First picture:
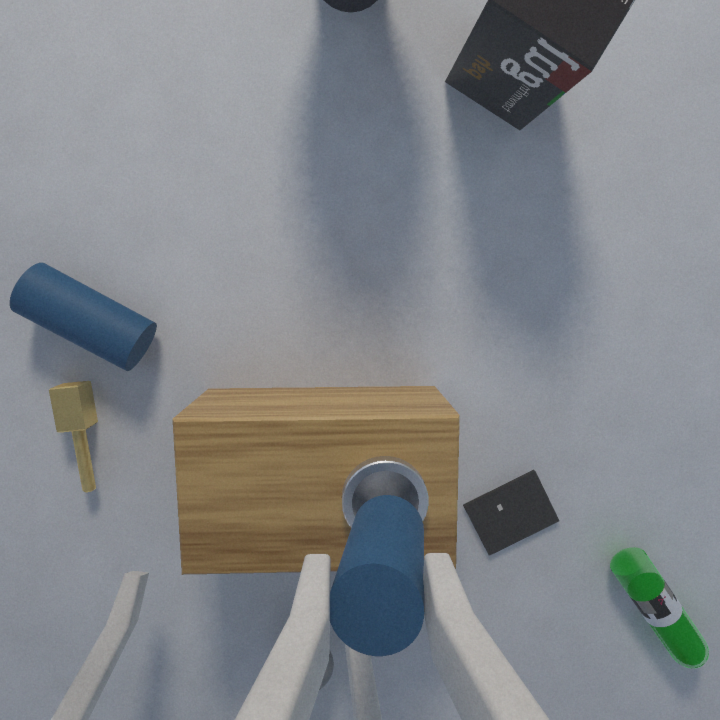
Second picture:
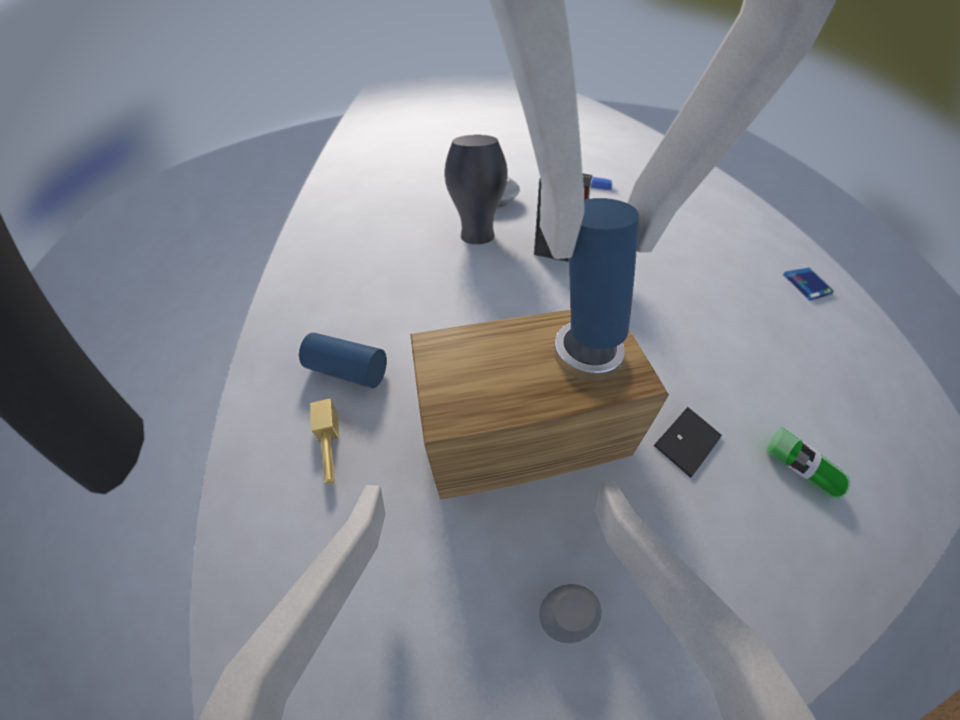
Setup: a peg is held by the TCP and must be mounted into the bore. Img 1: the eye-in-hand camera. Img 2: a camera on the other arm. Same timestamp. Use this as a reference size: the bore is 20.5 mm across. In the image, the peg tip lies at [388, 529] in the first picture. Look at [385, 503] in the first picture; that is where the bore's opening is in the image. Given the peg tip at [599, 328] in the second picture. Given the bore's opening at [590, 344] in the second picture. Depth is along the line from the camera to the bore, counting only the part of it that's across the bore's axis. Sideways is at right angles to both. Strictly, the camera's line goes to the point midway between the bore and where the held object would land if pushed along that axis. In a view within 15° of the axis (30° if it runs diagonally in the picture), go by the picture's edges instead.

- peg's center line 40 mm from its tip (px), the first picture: [376, 602]
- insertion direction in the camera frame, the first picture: [-0.03, -0.16, 0.99]
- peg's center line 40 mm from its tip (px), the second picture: [602, 222]
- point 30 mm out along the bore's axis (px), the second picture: [607, 278]
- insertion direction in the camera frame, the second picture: [0.02, 0.66, 0.75]
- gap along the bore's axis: 11 mm
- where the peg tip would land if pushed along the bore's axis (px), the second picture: [593, 350]
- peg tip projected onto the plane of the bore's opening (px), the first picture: [385, 512]

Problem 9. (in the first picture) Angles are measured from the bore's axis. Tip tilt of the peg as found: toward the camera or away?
As found, the tip is tilted 5° away from the camera.

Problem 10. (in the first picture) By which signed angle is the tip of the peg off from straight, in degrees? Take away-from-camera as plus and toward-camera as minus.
+5°

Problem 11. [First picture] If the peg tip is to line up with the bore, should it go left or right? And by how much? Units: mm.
right, 1 mm

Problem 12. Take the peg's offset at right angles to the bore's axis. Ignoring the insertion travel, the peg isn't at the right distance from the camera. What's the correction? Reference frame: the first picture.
Bring it closer to the camera.

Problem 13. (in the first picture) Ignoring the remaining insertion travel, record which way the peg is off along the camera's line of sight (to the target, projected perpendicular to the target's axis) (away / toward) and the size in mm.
Away, 3 mm

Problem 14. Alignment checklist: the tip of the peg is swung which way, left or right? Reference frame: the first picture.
right

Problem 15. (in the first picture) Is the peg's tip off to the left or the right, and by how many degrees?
The right, 8°

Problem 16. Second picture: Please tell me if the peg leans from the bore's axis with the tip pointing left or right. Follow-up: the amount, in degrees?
right, 9 degrees
